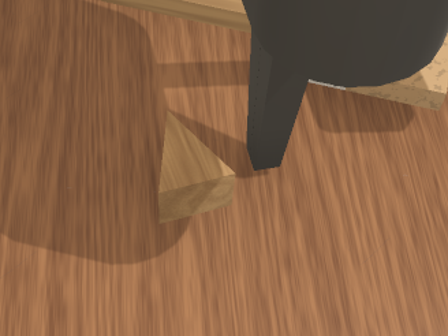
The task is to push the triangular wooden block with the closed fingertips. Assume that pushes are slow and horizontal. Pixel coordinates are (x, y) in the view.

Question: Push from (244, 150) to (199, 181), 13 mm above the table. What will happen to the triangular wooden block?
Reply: It slides, and turns clockwise by about 30° (seen from above).
